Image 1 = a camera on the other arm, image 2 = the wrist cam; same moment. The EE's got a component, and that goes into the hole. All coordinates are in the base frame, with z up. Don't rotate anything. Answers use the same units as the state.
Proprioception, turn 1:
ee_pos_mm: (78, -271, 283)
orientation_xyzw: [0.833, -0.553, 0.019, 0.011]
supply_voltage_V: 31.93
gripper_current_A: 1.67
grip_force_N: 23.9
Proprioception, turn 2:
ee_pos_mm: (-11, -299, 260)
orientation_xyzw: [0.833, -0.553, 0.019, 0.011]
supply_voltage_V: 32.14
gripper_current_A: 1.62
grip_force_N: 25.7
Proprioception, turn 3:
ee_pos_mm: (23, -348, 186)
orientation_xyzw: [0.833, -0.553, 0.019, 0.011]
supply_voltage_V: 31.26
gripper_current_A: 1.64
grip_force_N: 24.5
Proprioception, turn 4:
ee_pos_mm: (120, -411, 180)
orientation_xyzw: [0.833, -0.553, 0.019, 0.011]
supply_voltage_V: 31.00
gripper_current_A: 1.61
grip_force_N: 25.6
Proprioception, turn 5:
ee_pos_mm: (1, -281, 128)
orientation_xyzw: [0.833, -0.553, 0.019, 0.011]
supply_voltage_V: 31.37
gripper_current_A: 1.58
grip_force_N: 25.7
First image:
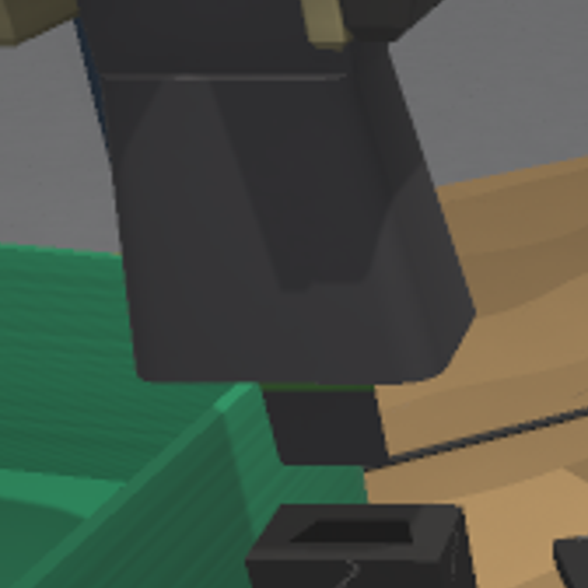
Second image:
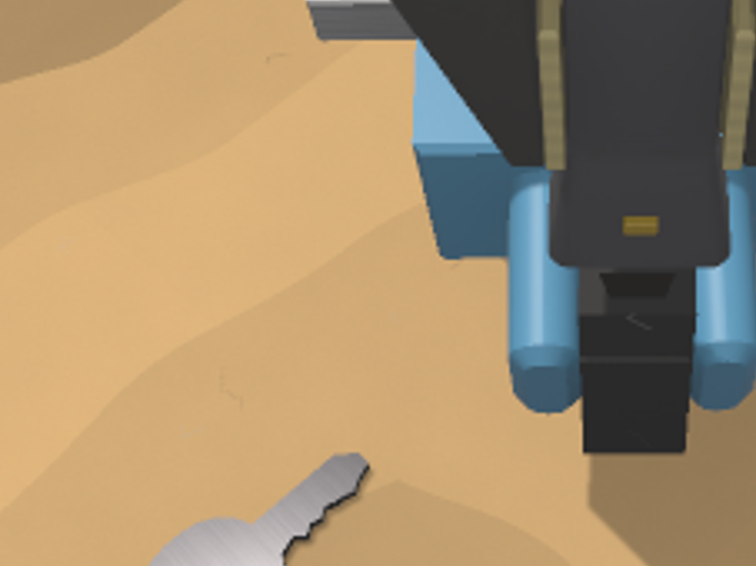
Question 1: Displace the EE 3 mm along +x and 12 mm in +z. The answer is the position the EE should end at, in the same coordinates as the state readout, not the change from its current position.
(4, -281, 140)
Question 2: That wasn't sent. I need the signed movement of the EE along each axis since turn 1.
(-77, -10, -155)
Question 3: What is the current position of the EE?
(1, -281, 128)
